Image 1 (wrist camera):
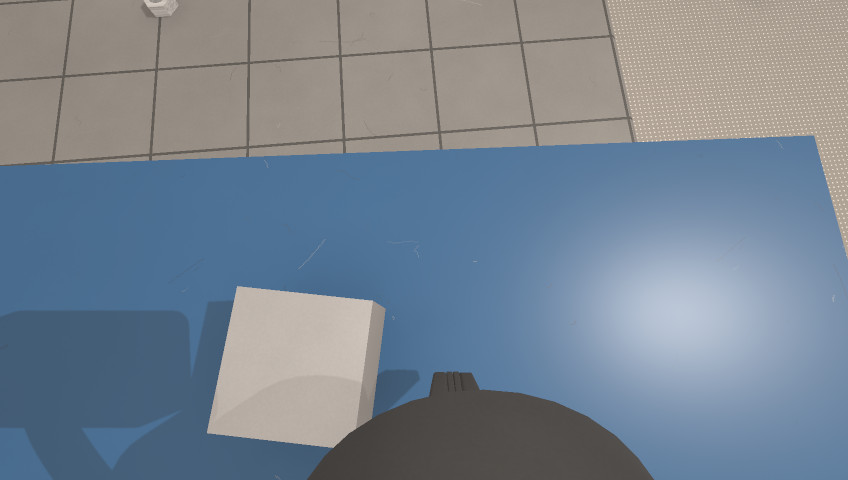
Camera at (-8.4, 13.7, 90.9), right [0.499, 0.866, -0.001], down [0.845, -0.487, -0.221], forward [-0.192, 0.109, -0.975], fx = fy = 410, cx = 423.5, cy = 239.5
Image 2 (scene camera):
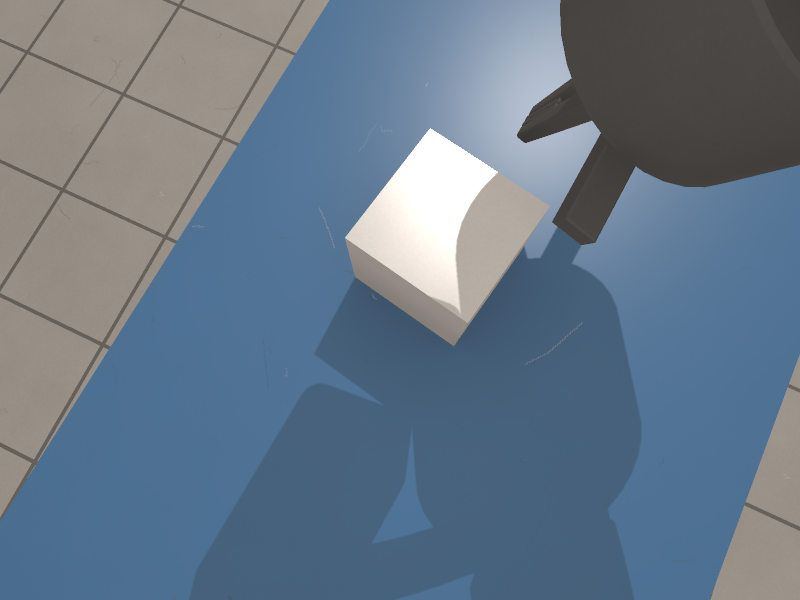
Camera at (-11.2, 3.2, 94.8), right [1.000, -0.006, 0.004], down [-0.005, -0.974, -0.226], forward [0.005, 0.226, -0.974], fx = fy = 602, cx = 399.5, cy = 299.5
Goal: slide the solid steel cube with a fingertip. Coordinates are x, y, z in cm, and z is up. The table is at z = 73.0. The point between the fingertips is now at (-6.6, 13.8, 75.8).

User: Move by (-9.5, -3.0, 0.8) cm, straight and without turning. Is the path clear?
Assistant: No
